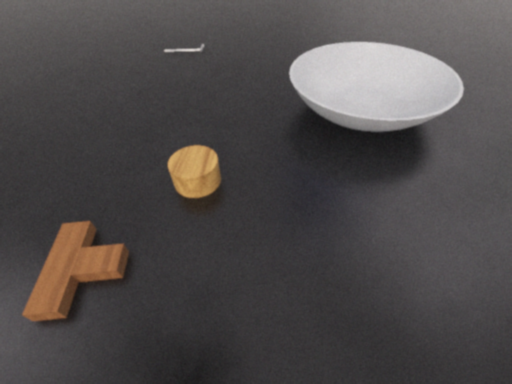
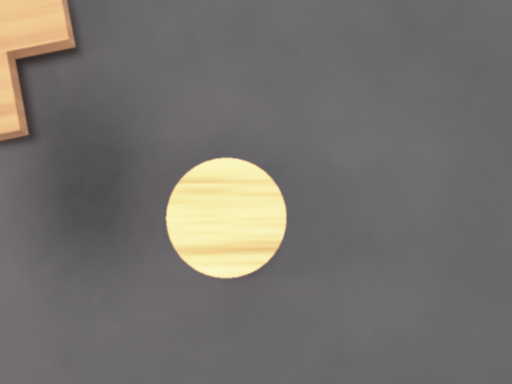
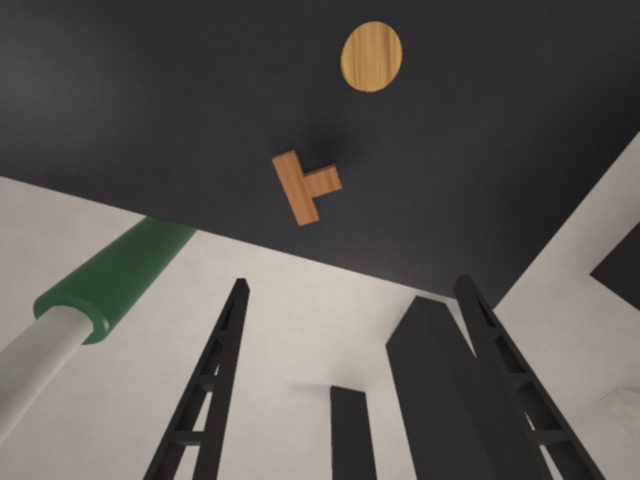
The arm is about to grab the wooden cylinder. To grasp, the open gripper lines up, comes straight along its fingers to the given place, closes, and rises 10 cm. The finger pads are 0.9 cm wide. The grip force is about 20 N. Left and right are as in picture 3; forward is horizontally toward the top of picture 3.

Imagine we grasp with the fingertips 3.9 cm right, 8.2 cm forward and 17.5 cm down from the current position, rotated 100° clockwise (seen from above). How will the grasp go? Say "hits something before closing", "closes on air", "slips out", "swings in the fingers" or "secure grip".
secure grip
